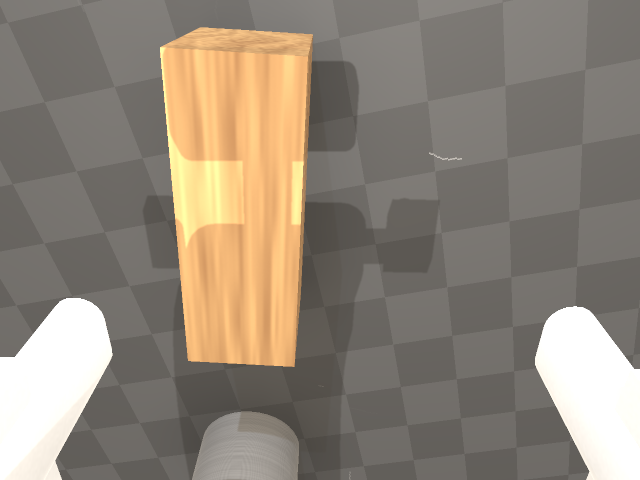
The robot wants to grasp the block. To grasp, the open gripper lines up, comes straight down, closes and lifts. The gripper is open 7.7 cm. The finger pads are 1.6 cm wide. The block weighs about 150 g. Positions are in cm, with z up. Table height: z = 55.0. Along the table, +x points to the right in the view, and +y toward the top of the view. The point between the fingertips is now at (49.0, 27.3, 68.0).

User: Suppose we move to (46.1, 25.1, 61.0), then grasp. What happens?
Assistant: The fingers miss it, and close on air.

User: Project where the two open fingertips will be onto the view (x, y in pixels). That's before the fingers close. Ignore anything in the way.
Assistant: (116, 245) and (354, 249)

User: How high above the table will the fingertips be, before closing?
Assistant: 6.0 cm
